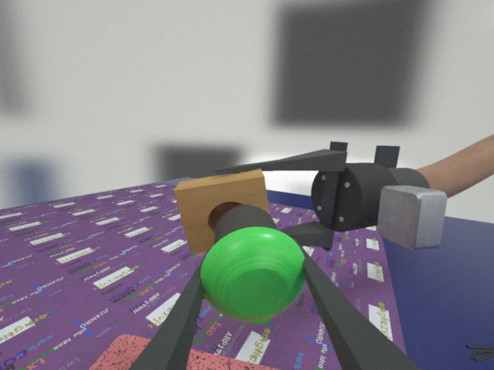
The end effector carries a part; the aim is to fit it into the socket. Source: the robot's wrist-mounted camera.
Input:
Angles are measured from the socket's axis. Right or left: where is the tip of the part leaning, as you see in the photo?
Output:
left
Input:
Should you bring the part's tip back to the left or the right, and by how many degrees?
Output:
The right, 2.6°
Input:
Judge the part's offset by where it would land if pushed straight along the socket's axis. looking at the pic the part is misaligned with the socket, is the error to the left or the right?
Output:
to the right
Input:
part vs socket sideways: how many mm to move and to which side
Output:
9 mm, left
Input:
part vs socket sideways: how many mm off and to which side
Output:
9 mm, right
